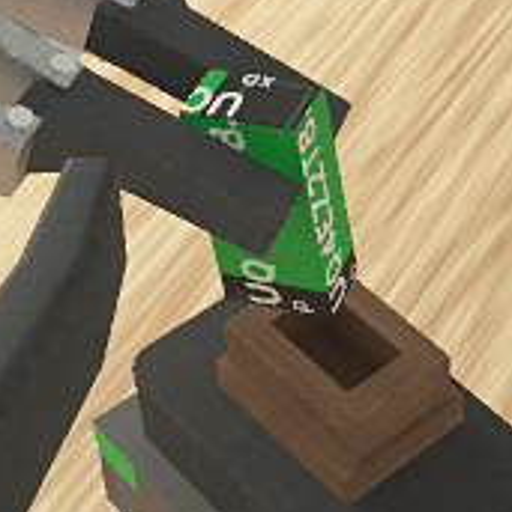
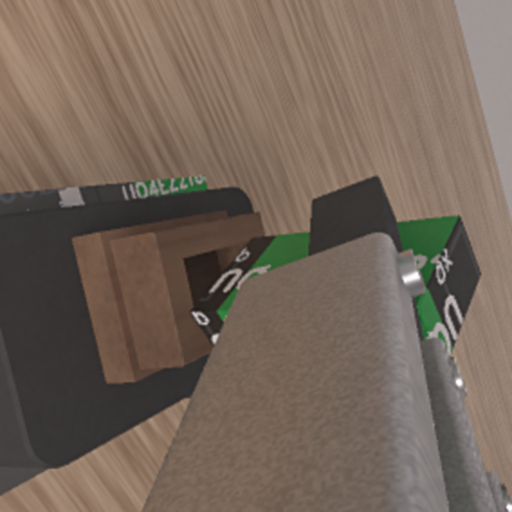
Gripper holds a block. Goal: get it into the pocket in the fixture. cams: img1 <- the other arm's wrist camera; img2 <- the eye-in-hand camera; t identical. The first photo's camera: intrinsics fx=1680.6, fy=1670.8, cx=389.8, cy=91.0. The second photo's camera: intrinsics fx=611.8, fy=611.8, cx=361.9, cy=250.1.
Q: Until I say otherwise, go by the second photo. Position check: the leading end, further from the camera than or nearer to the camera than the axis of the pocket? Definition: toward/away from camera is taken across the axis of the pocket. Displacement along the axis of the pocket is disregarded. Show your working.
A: The second photo: leading end at [237, 297], pocket at [226, 280]
The first photo: leading end at [292, 286], pocket at [335, 337]
Let g be the gap along the axis, d the offset away from the second photo's camera, and s the offset downward in the second photo
s ≈ 3.9 mm
In the second photo it looks 1.6 mm out along the axis: 0.78 g + 0.63 d - 0.01 s = 1.6
In the first photo it looks 10.7 mm out along the axis: 0.66 g - 0.66 d - 0.37 s = 10.7
Solving: g = 9.4 mm, d = -9.0 mm
=> nearer
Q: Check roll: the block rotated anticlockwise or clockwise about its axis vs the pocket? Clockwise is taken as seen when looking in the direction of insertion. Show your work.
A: Across its leading end, its midline runs from [221, 272] to [252, 321]
Matched to the pocket, that would run from [231, 265] to [242, 328]
So it's rolled about 28° anticlockwise
=> anticlockwise
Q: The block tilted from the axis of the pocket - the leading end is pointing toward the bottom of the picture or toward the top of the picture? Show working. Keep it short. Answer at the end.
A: Leading end at [237, 297]
30 mm back along its center line: [362, 292]
If it were straight, that would be at [368, 281]
The difference has a component of 9.4 px toward the bottom of the picture
At about 5.57 px/mm, that's 9.4 / 5.57 = 1.7 mm
Its tail end leans asin(1.7 / 30) = 3° that way, so its leading end points toward the top of the picture
=> up
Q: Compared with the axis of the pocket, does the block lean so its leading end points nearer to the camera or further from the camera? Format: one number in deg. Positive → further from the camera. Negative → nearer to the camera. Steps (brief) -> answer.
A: If it were straight, the block would be seen about 52° from end-on
It's seen about 46° from end-on
Its tail end leans 52 - 46 = 6° nearer to the camera, so its leading end points further from the camera
=> 6
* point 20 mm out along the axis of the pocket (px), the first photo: [331, 268]
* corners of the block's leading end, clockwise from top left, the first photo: [254, 254], [358, 273], [333, 320], [226, 299]
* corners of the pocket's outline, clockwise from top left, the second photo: [182, 258], [251, 240], [263, 298], [198, 326]
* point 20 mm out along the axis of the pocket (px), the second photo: [302, 269]
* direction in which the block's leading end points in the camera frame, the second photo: [-0.85, 0.07, 0.53]
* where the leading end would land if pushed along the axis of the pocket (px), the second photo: [201, 301]
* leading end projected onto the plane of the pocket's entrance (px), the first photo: [295, 318]
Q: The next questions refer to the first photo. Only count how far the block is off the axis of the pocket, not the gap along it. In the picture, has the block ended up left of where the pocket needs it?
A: Yes
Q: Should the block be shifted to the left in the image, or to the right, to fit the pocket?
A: It should be shifted to the right.
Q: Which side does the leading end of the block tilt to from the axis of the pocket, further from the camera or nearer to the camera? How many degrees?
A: nearer, 3°
